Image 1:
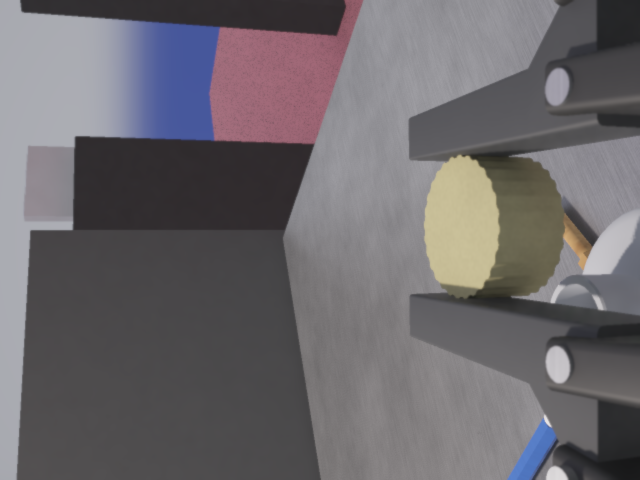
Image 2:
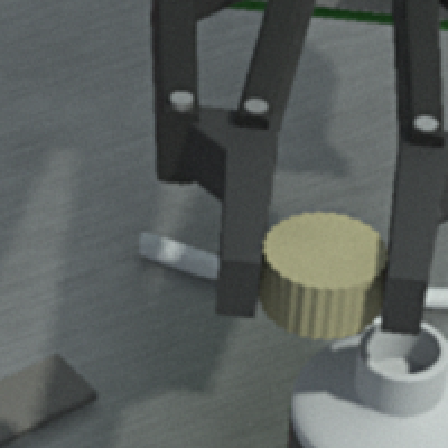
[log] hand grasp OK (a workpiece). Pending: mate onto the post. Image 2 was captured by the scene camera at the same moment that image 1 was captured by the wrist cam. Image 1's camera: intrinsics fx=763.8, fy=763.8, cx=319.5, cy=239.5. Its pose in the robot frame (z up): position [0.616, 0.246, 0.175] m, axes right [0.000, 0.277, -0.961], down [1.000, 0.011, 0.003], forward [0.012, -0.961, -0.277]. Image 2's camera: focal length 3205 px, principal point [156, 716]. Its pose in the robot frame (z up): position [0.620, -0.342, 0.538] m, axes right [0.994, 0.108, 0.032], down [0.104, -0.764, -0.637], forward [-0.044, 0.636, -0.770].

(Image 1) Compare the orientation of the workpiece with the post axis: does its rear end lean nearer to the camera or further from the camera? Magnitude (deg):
nearer, 5°
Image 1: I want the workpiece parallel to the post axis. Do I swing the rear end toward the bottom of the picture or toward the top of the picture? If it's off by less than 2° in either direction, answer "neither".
neither
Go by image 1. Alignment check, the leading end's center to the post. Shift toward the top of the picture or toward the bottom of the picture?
down
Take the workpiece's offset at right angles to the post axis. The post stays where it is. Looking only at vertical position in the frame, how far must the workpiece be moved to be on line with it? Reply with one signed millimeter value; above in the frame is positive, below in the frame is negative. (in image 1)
-18 mm
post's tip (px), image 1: [575, 324]
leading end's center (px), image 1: [519, 226]
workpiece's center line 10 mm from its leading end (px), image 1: [470, 227]
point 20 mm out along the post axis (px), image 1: [474, 328]
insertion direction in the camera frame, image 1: [0.96, 0.00, 0.28]
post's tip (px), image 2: [404, 348]
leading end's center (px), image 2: [320, 300]
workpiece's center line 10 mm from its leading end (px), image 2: [324, 260]
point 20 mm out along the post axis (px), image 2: [413, 273]
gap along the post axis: 11 mm
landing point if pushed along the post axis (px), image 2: [316, 341]
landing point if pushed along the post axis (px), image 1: [574, 226]
